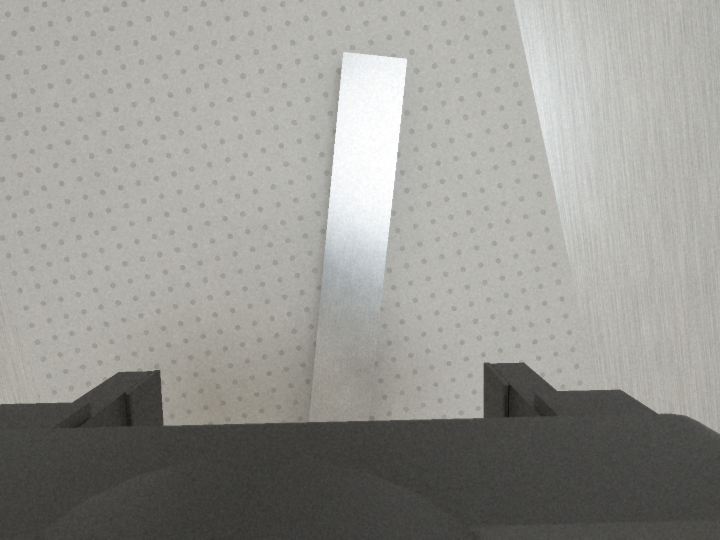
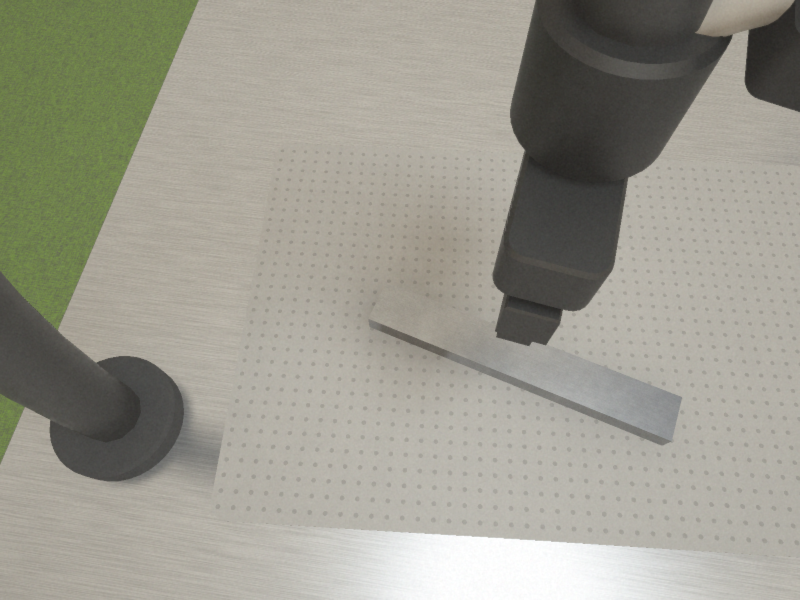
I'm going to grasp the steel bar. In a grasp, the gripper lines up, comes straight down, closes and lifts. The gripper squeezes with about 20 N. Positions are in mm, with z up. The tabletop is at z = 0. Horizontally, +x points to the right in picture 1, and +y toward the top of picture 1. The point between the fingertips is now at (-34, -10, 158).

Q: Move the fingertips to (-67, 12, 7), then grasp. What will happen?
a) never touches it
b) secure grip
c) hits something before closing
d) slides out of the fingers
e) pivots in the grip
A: c

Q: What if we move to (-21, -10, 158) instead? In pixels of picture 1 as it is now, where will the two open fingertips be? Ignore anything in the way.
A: (207, 397) and (527, 390)

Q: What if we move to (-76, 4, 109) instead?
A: (101, 318) and (345, 312)

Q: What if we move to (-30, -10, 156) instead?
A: (177, 395) and (494, 388)

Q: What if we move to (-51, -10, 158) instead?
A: (104, 398) and (426, 390)
